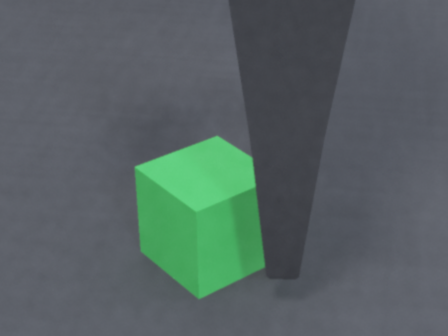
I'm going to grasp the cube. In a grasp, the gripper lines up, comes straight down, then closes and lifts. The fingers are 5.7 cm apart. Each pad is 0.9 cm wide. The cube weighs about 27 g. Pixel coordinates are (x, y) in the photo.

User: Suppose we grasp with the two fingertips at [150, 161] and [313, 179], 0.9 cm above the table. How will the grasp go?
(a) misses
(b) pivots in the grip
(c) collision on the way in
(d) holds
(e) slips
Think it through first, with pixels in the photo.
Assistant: Way in: clear.
Between the pads: nothing. They close 1.1 cm to the side of it.
Answer: a
